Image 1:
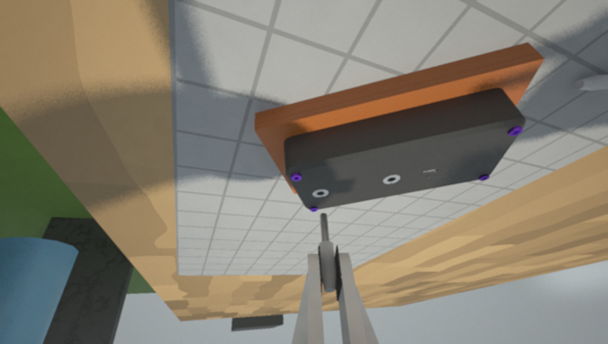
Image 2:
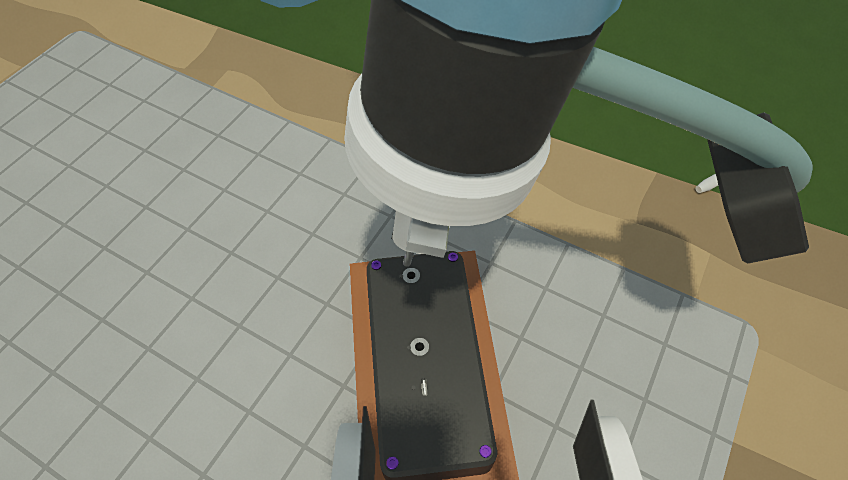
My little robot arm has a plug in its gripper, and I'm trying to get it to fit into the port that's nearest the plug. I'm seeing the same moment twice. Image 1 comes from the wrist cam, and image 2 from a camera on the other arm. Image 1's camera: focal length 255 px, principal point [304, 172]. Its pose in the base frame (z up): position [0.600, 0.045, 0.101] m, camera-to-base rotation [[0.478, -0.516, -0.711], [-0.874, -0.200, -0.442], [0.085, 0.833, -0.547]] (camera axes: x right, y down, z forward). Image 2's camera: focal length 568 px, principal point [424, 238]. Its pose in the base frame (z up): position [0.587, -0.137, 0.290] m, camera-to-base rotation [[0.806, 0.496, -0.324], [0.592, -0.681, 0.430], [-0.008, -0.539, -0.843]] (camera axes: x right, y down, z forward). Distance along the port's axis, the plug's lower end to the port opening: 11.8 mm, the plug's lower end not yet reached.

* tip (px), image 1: [323, 214]
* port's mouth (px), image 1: [320, 193]
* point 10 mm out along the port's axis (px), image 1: [322, 209]
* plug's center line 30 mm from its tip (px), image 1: [327, 268]
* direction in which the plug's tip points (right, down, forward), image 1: [-0.02, -0.72, 0.70]
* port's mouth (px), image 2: [411, 275]
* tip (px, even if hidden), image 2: [406, 263]
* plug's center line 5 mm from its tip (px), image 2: [408, 258]
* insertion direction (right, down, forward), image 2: [0.01, 0.54, 0.84]
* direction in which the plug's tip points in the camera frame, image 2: [-0.19, 0.56, 0.81]
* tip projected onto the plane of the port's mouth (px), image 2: [407, 275]
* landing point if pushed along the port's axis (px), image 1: [320, 195]

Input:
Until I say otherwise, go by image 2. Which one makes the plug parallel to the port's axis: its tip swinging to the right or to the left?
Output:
right

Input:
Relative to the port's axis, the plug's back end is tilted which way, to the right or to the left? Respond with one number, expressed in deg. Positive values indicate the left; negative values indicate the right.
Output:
-11

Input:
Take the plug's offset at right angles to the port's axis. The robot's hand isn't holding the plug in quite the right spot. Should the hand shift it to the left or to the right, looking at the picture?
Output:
It should shift it to the right.

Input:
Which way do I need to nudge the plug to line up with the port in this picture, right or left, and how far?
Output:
Right, 2.0 mm

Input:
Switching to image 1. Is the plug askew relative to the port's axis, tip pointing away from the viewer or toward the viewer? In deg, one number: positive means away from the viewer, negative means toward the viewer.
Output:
11

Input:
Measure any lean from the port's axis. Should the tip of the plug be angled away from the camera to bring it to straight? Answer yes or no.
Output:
no
